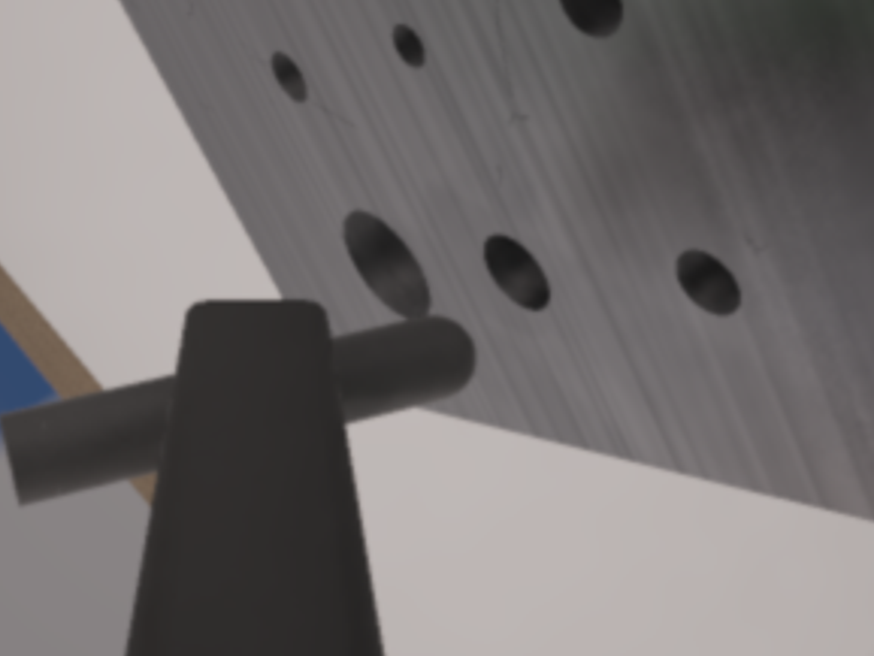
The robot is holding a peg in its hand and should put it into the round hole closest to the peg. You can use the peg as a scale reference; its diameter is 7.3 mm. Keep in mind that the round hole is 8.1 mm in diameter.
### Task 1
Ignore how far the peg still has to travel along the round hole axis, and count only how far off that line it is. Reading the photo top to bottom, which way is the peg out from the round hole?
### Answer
Toward the bottom
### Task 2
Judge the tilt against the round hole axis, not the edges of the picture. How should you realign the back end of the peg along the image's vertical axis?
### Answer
Tilt it down
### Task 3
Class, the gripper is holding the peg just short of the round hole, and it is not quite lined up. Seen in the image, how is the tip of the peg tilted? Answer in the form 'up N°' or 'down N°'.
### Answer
down 22°
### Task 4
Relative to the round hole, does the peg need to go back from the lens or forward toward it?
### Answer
Back from the lens, 2 mm.
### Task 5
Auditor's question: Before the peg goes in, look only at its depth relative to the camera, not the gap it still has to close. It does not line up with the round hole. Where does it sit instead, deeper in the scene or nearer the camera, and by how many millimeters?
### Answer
Nearer the camera, 2 mm
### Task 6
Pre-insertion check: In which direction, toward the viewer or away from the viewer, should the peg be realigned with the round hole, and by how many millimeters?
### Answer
Away from the viewer, 2 mm
